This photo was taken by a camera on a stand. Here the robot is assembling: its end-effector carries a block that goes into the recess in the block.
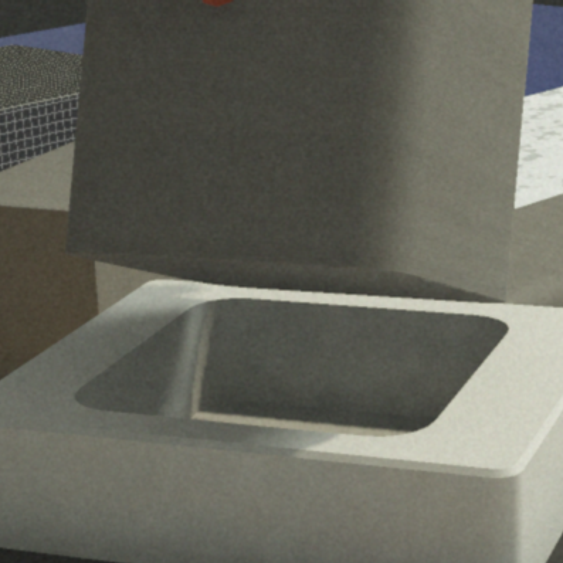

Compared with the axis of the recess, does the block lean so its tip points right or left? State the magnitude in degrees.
8° left

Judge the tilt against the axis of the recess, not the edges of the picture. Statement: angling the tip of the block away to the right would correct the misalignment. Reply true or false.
true

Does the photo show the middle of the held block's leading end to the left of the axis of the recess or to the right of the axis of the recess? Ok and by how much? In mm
0.4 mm left

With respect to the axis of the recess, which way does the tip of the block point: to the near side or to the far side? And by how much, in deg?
21° to the near side

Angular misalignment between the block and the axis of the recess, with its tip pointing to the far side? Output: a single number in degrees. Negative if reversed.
-21

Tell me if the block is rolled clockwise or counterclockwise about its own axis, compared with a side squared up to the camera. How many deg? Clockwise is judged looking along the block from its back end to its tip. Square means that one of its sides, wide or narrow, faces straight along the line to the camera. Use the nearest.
25° clockwise

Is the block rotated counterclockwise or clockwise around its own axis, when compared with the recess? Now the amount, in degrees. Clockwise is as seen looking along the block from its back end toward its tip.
4° clockwise
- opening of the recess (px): (300, 359)
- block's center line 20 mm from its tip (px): (305, 147)
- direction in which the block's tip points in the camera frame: [-0.09, 1.00, -0.01]
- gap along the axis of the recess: 12.8 mm
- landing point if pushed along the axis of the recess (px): (297, 360)
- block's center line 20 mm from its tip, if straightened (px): (287, 148)
